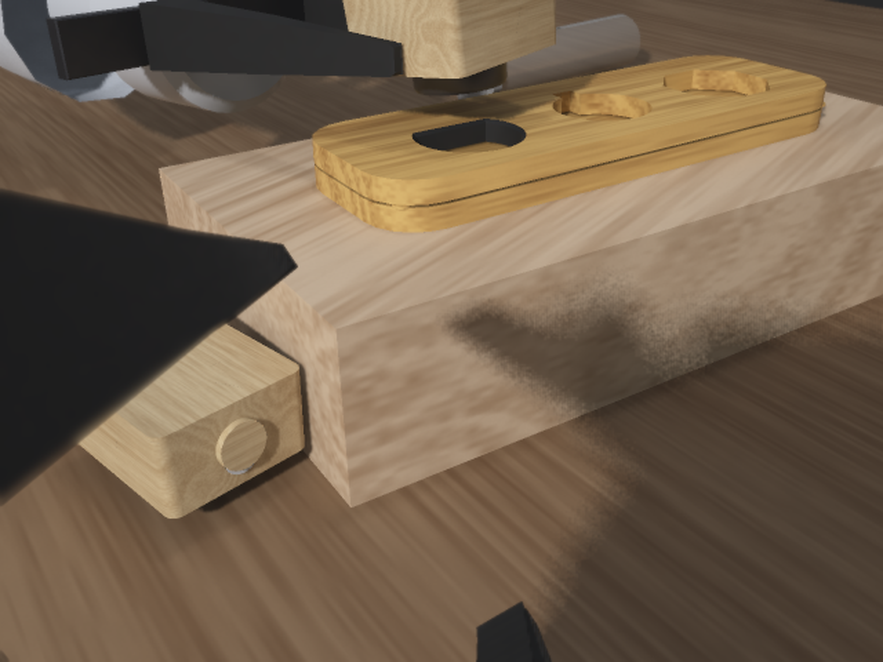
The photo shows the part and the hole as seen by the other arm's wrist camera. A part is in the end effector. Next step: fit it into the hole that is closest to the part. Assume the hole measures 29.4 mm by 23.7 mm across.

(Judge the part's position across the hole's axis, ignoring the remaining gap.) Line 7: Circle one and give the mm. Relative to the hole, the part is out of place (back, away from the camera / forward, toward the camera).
Back, away from the camera, 8.4 mm
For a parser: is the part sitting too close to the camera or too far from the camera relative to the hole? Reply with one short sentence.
It is too far from the camera.
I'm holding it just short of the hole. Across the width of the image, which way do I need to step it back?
To the right.
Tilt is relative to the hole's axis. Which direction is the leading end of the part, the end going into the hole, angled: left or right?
right
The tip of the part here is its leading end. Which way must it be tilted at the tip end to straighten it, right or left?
left
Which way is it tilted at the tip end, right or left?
right
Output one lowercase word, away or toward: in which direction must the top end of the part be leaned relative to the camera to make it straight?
toward
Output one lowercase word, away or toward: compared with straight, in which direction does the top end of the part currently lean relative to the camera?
away
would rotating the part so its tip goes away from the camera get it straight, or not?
yes
